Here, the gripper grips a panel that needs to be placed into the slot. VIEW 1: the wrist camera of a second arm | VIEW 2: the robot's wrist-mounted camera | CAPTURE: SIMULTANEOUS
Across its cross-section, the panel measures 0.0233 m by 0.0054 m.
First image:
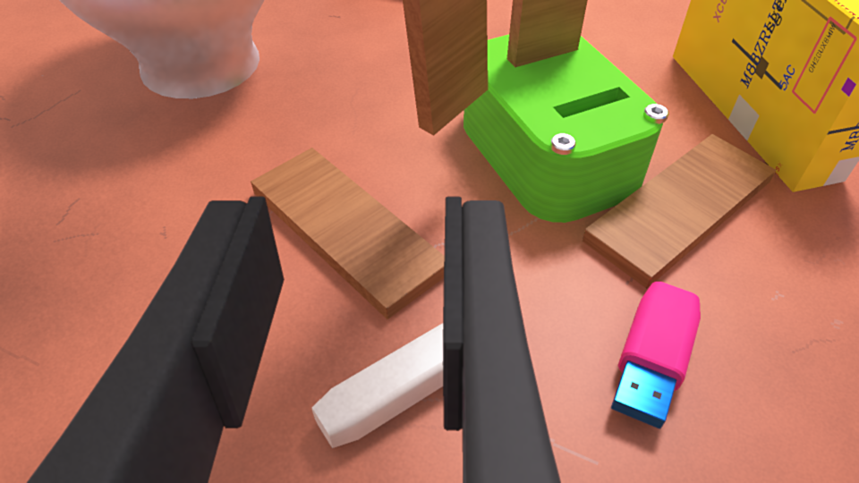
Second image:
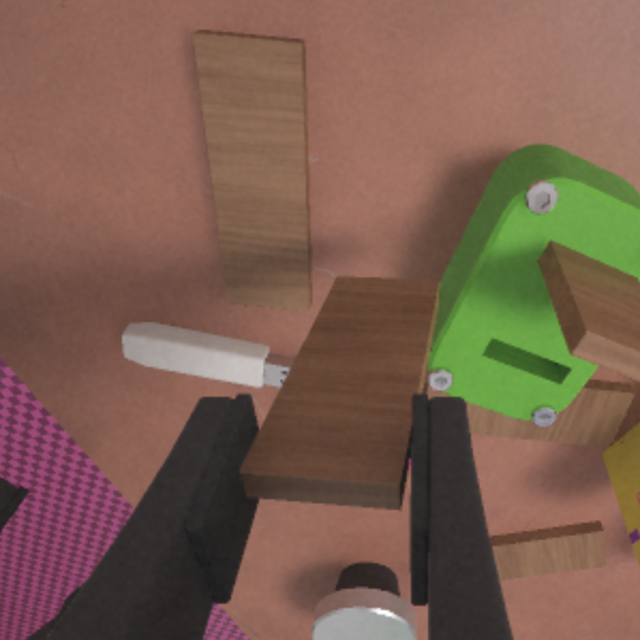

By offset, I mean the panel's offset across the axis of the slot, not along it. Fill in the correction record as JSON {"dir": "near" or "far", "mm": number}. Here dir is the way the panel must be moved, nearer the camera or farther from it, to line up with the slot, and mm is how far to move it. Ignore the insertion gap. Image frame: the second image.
{"dir": "far", "mm": 28}
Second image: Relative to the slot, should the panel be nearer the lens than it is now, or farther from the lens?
Farther
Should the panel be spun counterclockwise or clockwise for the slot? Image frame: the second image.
Clockwise
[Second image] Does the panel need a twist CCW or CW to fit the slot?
It needs a 23.3° twist CW.
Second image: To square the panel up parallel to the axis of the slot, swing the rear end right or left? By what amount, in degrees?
5.8 degrees right
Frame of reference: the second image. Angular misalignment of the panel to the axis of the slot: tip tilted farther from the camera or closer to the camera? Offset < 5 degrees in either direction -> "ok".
ok
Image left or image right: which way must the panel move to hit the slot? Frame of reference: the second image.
Image right
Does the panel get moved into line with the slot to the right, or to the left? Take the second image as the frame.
right
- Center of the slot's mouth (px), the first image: (591, 102)
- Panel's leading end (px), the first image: (454, 108)
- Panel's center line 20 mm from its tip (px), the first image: (450, 48)
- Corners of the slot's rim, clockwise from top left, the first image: (552, 107), (619, 86), (630, 97), (563, 118)
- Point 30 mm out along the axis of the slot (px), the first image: (613, 7)
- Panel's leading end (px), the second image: (388, 288)
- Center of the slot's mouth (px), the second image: (527, 361)
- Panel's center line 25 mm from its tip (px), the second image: (369, 345)
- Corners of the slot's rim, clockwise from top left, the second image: (492, 337), (572, 368), (560, 384), (481, 355)
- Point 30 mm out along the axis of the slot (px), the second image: (545, 437)
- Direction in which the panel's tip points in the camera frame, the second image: [0.13, -0.64, 0.76]
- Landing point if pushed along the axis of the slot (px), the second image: (389, 277)
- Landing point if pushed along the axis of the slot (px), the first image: (453, 124)
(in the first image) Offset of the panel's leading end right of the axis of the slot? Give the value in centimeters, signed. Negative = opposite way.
-3.9
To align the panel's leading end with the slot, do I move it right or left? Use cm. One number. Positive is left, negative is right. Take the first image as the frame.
-3.9
